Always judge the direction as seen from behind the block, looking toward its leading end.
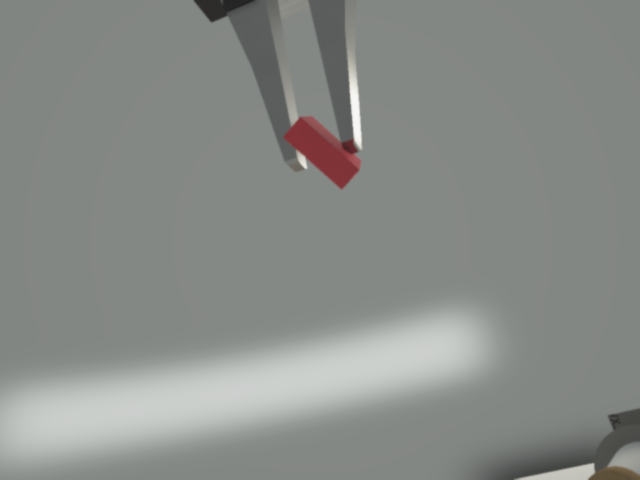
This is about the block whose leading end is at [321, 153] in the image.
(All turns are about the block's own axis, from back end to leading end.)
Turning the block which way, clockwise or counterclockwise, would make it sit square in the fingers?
Counterclockwise
